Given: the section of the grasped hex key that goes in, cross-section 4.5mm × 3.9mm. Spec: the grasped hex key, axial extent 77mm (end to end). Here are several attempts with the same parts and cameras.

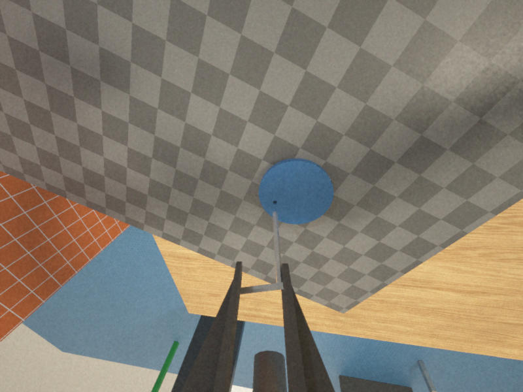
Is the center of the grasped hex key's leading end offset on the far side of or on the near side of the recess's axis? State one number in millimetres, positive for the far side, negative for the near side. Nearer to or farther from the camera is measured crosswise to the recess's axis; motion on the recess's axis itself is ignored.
0.6
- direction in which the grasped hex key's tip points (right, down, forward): [0.02, -0.53, 0.85]
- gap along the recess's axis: 16.7 mm

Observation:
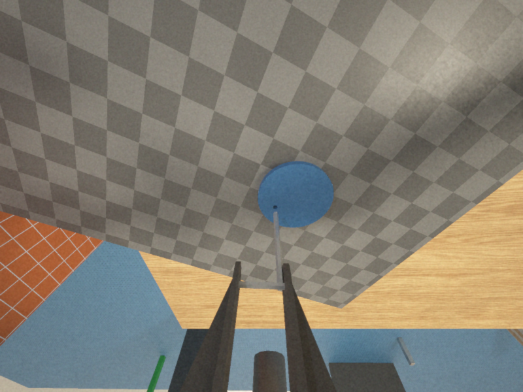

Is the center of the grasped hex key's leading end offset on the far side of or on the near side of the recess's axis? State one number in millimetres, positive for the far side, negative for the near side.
0.0
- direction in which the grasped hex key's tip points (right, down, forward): [0.02, -0.53, 0.85]
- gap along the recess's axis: 9.3 mm

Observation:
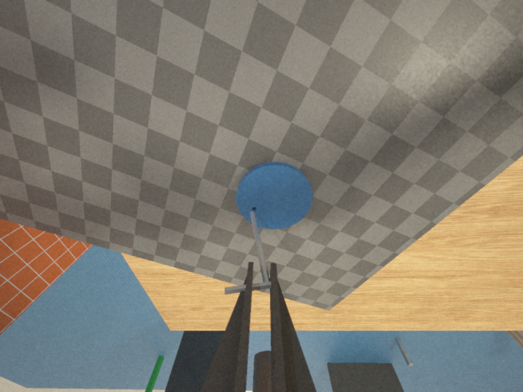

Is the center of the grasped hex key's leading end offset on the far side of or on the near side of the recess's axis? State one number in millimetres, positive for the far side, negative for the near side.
-0.2
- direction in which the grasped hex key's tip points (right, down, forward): [-0.17, -0.53, 0.83]
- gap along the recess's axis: 6.7 mm

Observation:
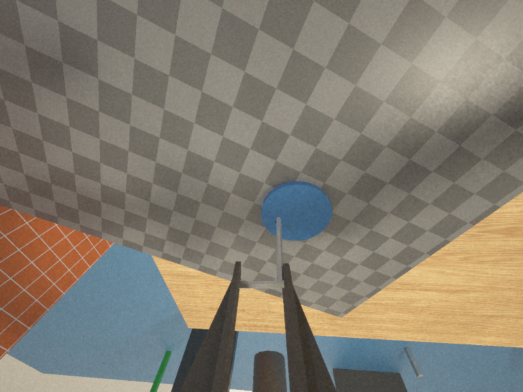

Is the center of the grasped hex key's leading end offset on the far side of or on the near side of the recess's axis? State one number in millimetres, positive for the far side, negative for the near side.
-15.0
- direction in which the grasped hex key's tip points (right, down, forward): [0.07, -0.44, 0.90]
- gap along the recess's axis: 12.7 mm

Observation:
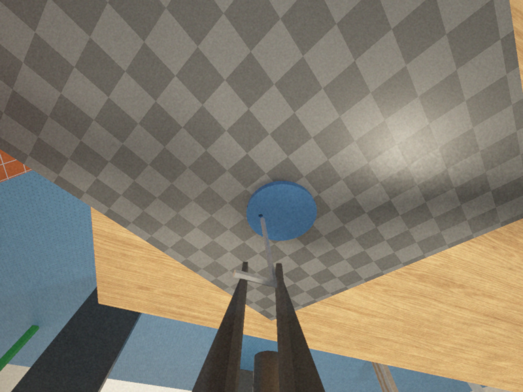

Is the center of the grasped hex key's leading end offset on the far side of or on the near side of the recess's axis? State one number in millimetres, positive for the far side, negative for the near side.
-5.4
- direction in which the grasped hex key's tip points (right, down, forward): [-0.09, -0.43, 0.90]
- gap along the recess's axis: 11.9 mm

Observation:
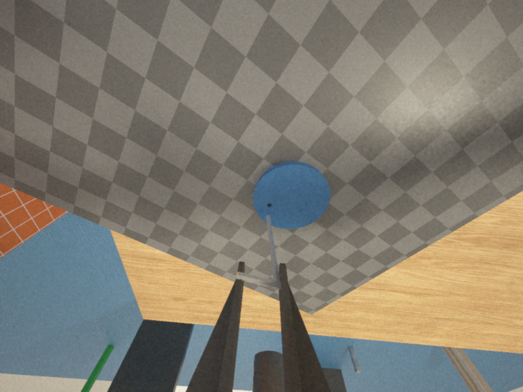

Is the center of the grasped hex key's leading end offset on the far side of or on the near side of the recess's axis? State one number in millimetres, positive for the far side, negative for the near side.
8.9
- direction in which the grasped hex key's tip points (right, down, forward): [-0.05, -0.47, 0.88]
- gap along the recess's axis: 5.9 mm

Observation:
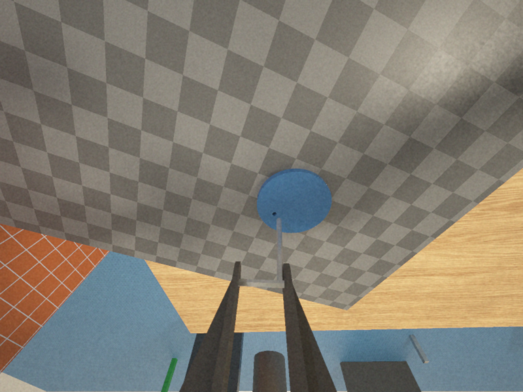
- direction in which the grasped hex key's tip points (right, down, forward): [0.07, -0.42, 0.90]
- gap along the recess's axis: 8.4 mm

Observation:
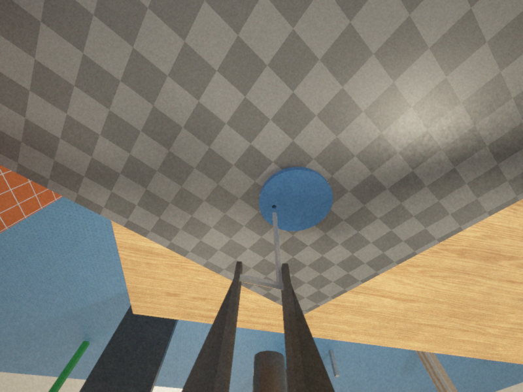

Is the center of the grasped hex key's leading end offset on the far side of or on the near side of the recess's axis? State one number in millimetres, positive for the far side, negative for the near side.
-0.2
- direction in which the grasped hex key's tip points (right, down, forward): [0.01, -0.52, 0.85]
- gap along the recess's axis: 11.0 mm
